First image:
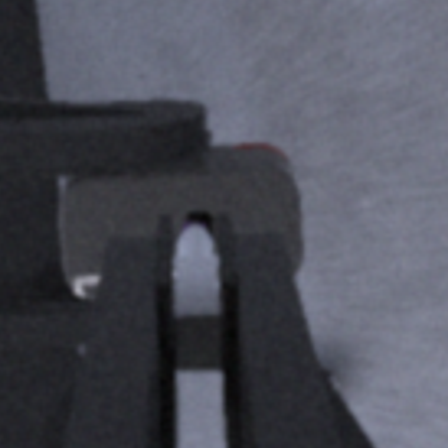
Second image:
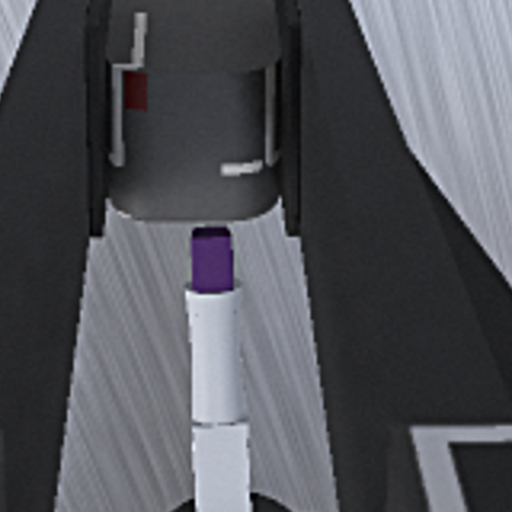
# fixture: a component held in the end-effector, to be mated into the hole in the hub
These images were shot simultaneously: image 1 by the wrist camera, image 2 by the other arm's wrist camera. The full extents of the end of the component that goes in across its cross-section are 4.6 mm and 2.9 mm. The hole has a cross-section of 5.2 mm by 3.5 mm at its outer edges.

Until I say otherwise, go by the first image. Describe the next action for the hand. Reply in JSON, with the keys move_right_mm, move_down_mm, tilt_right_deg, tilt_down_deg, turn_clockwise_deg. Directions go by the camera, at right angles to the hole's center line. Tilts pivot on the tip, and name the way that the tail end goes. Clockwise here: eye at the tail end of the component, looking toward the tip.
{"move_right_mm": 0.8, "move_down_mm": 1.1, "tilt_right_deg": 0, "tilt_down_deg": 2, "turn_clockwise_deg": -2}
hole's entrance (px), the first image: (201, 229)
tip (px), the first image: (195, 239)
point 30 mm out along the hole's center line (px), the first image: (203, 291)
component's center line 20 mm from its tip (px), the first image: (196, 275)
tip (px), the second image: (210, 231)
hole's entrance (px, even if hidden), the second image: (199, 146)
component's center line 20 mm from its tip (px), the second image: (217, 390)
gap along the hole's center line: 9.9 mm
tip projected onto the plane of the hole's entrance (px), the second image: (210, 148)
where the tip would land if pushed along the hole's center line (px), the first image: (194, 221)
